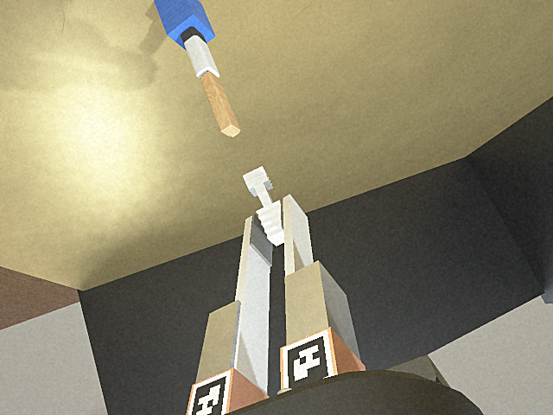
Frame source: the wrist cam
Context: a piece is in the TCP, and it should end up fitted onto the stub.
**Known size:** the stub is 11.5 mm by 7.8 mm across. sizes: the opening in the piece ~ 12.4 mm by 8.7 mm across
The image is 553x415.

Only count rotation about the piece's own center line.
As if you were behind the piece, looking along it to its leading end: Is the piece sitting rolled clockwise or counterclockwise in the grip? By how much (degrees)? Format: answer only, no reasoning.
15.5 deg clockwise
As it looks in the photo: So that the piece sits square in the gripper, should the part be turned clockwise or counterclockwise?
Counterclockwise
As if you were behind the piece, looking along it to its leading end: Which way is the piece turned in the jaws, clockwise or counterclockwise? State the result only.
Clockwise
